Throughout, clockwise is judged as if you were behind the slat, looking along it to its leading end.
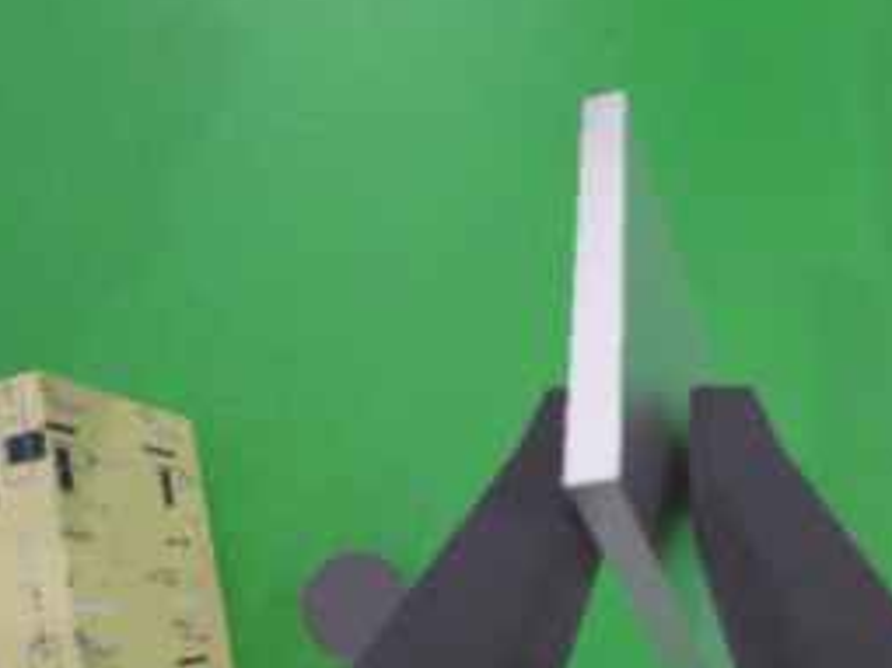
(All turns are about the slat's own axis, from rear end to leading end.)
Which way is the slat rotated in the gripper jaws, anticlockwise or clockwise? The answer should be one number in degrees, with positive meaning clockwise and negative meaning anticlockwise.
-13
